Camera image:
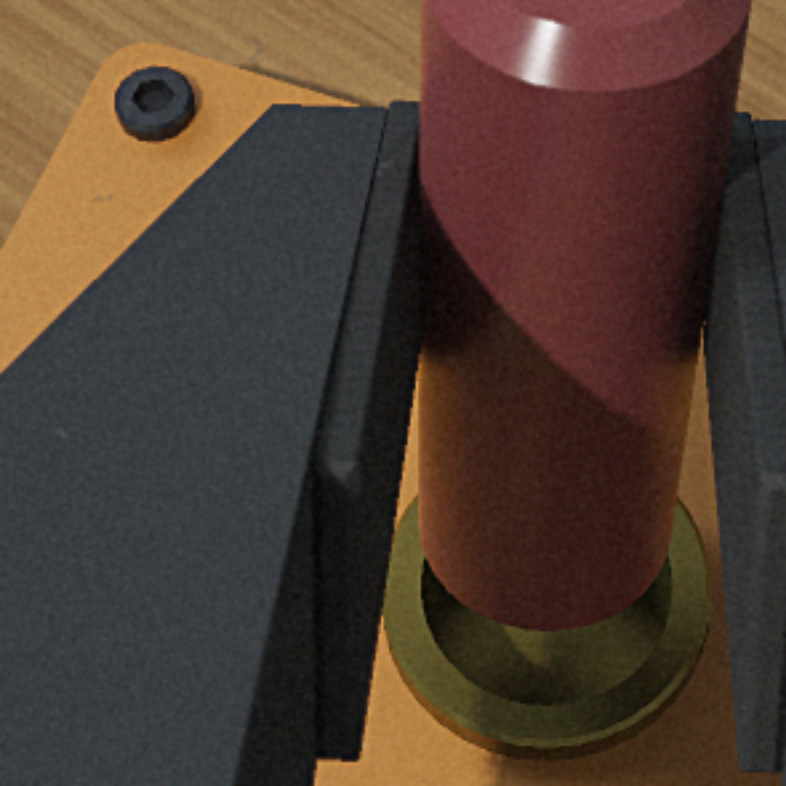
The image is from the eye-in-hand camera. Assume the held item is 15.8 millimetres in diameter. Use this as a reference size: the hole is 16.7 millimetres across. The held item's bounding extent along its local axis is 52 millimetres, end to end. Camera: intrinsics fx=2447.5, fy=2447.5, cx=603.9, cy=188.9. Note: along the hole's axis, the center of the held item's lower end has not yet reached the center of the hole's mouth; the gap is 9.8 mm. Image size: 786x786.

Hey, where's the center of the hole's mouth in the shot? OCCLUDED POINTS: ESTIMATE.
(546, 583)
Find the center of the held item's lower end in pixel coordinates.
(544, 536)
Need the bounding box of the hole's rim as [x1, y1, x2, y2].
[420, 467, 672, 705]
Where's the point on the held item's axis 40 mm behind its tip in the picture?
(577, 108)
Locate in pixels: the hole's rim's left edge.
(420, 582)
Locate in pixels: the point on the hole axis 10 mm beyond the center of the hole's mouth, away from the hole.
(547, 524)
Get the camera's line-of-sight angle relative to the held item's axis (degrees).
32.3 degrees
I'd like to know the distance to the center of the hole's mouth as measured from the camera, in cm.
16.4 cm
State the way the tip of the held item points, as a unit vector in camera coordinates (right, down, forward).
[-0.06, 0.65, 0.76]
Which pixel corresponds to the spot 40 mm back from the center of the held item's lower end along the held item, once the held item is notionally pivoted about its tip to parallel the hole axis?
(548, 220)
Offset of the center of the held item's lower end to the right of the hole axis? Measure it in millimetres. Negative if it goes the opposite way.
-0.2
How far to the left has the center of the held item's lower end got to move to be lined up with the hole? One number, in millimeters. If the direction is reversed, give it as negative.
-0.2
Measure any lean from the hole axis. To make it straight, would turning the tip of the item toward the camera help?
No
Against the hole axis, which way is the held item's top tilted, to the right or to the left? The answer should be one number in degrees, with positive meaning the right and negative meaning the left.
1.9
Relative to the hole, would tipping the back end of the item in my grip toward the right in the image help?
No
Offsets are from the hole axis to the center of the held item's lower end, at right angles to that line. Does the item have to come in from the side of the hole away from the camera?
No
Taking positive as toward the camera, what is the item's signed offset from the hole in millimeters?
+0.7 mm
